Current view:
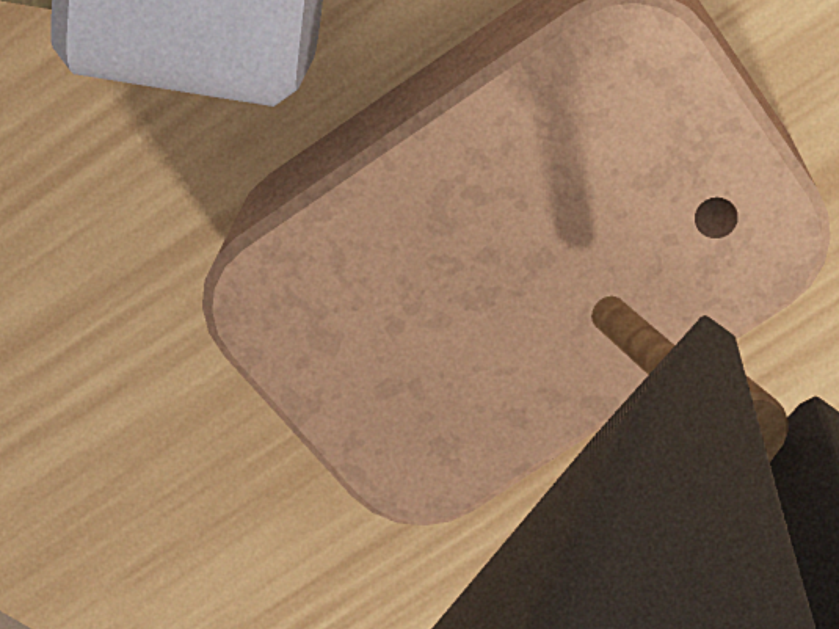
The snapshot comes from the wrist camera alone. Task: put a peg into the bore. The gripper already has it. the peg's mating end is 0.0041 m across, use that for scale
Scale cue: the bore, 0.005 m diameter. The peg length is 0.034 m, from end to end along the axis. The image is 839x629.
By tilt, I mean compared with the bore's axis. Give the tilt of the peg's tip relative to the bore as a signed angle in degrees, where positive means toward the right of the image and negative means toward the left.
-20°
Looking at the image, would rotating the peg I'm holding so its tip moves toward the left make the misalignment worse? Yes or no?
Yes
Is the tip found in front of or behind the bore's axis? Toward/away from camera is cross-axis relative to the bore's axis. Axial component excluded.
behind
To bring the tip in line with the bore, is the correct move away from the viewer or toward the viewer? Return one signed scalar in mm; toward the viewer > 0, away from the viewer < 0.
+6
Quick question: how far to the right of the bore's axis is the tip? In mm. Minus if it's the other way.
-14
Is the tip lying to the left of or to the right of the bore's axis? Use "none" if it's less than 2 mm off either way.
left
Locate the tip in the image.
(608, 313)
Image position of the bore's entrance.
(716, 218)
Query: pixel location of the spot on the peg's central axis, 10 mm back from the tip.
(645, 345)
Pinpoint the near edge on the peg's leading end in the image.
(605, 297)
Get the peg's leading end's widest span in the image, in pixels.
37 px
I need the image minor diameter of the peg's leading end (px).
32 px
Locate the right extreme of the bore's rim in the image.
(737, 213)
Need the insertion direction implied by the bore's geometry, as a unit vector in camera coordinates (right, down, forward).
[-0.14, -0.37, 0.92]
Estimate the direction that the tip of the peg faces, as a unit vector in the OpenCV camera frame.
[-0.47, -0.32, 0.82]
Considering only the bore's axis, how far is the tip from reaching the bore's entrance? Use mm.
7 mm
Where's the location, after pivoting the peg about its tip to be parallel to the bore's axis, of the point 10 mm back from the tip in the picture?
(612, 350)
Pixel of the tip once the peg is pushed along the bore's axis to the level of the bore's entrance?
(606, 288)
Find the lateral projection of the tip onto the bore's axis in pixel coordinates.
(723, 240)
